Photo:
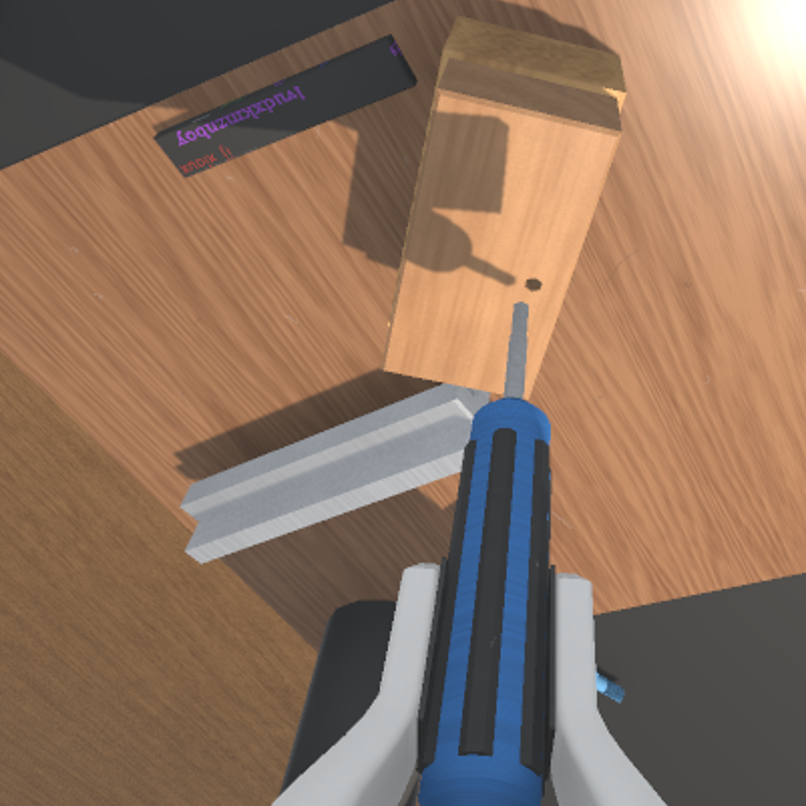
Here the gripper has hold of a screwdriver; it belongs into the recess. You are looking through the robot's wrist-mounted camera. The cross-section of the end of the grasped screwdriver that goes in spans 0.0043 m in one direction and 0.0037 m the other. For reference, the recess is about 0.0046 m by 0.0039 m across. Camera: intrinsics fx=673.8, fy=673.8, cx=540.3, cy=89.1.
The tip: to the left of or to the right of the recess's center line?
Left
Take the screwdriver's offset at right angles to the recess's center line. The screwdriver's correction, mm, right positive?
3 mm
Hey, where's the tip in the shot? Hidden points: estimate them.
(521, 307)
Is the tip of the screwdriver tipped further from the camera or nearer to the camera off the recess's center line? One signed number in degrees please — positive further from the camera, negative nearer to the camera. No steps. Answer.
0
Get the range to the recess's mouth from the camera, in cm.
17.9 cm
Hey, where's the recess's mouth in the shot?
(533, 285)
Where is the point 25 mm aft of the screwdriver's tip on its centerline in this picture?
(514, 392)
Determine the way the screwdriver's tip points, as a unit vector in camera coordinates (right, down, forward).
[0.04, -0.44, 0.90]
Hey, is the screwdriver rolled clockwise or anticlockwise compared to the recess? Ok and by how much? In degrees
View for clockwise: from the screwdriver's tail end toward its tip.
Can't tell exactly from this view: somewhere between 4° anticlockwise and 41° anticlockwise. I'd look again from closer, or from another side.
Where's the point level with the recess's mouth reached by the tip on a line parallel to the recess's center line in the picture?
(522, 286)
